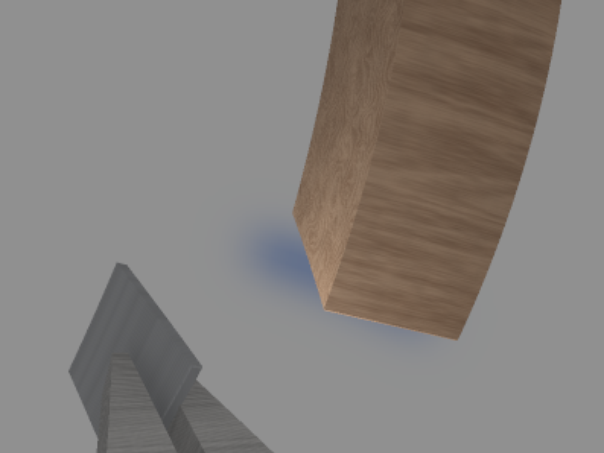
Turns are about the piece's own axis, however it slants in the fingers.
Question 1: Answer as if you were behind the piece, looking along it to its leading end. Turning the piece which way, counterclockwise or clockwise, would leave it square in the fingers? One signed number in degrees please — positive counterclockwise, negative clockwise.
13
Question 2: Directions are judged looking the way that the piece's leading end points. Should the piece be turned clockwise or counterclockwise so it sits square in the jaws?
Counterclockwise
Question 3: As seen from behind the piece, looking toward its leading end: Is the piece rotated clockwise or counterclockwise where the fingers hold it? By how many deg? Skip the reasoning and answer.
Clockwise, 13°
